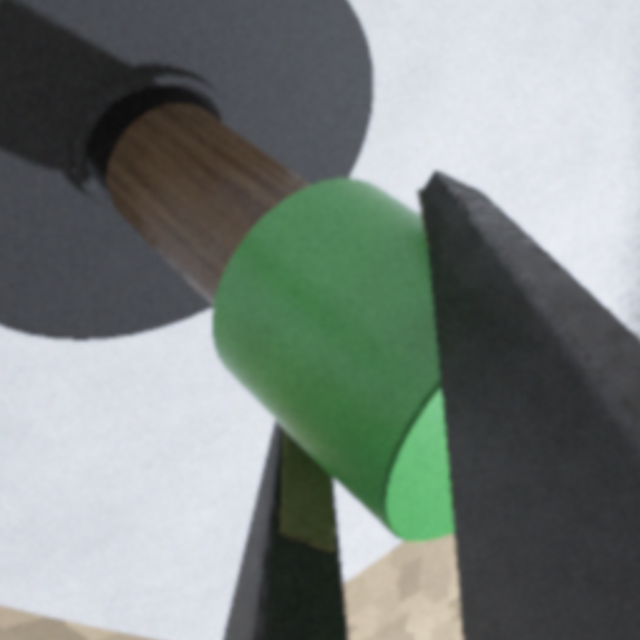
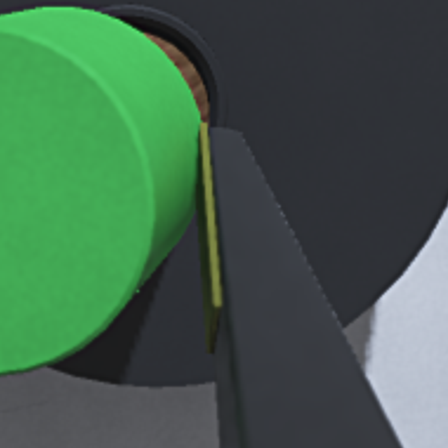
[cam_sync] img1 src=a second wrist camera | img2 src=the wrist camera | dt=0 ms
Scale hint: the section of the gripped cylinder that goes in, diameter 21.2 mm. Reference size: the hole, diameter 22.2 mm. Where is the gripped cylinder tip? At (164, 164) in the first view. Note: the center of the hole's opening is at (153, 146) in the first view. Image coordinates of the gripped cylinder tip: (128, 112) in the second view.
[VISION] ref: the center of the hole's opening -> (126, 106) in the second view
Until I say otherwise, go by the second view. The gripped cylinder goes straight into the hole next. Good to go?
No. Swing the gripped cylinder's rear end 13.2° right and 4.7° down in the image, pivoting on its tip. Then push it straight in.
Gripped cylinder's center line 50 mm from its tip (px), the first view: (364, 329)
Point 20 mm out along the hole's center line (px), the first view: (198, 225)
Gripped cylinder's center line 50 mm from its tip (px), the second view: (37, 166)
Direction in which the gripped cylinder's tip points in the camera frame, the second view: [0.23, -0.05, 0.97]
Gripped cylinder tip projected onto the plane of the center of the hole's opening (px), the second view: (126, 105)
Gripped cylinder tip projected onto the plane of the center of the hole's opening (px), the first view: (154, 146)

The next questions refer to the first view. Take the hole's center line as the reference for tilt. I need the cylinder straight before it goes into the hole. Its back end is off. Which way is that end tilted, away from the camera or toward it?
Toward the camera.

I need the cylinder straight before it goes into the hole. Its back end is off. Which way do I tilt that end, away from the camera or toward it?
Away from the camera.
